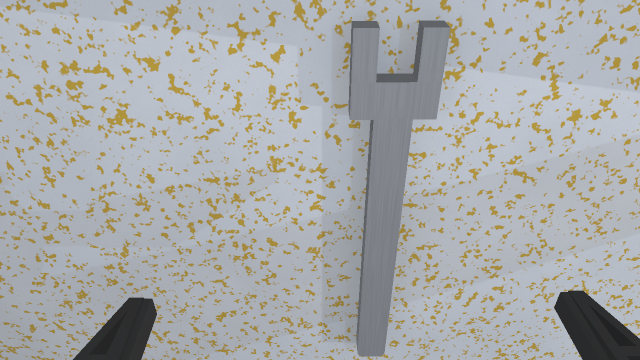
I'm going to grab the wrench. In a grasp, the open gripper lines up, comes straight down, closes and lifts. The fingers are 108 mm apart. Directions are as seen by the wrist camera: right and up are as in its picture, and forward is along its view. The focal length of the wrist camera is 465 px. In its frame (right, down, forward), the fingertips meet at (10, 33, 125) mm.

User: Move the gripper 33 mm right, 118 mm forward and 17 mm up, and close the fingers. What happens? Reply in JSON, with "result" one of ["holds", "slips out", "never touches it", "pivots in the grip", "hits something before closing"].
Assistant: {"result": "holds"}

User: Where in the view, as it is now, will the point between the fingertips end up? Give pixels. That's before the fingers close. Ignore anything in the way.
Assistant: (401, 210)
